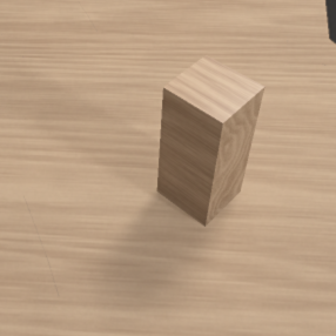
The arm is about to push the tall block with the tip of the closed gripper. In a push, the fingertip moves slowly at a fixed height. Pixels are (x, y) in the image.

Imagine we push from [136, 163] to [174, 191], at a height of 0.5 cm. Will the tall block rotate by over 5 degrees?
Yes.

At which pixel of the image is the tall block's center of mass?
[205, 144]

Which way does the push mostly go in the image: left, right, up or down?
right
